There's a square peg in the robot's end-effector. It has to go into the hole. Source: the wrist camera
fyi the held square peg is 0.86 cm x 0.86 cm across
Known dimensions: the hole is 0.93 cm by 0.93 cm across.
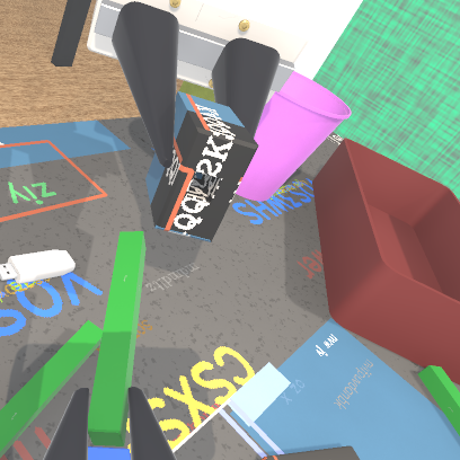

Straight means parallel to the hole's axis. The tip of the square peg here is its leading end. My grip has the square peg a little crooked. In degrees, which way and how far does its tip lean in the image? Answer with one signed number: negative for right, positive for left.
-10.8°

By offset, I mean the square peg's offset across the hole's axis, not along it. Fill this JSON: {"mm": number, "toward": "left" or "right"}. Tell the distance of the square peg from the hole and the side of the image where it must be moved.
{"mm": 28.8, "toward": "right"}

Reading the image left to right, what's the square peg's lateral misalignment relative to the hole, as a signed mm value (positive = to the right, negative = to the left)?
-28.8 mm

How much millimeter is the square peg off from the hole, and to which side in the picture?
28.8 mm to the left

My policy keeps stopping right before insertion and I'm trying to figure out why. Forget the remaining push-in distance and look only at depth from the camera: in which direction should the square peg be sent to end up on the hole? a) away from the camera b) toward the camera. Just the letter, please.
b

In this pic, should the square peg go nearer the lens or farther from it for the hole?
Nearer

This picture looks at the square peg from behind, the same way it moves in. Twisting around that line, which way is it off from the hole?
Counterclockwise.

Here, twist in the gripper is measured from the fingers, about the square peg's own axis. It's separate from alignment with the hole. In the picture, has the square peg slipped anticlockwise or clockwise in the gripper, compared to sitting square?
anticlockwise

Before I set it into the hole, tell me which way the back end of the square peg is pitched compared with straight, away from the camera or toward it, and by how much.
Away from the camera by 7.9°
